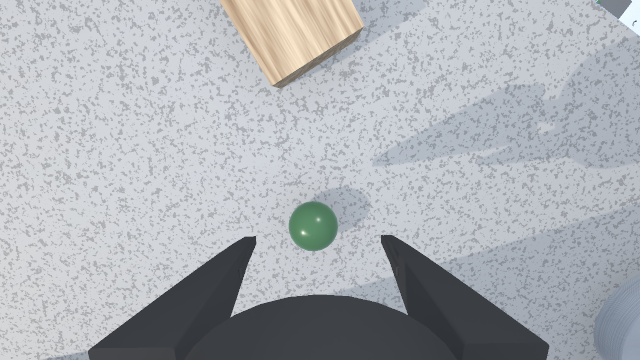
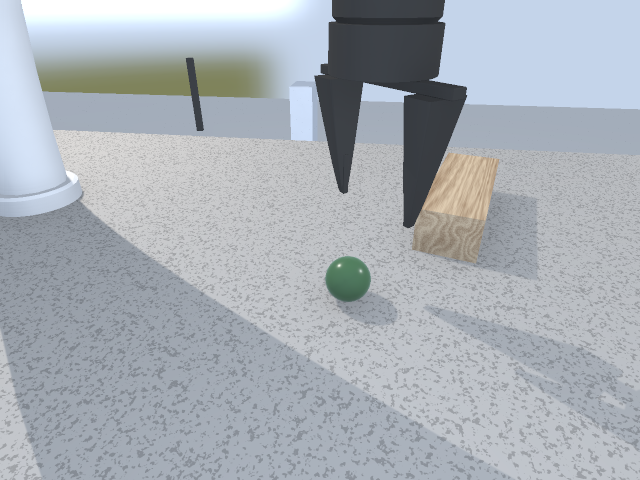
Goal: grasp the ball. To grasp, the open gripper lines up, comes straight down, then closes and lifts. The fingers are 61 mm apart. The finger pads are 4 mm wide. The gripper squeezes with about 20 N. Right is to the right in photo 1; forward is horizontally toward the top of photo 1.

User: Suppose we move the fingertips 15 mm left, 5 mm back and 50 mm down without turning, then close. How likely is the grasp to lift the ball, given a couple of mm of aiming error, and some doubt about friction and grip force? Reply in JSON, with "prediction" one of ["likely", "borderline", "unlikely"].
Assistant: {"prediction": "unlikely"}

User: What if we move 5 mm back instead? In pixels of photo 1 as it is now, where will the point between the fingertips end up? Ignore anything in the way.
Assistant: (318, 248)

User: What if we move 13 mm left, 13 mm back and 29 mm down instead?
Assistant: (296, 237)
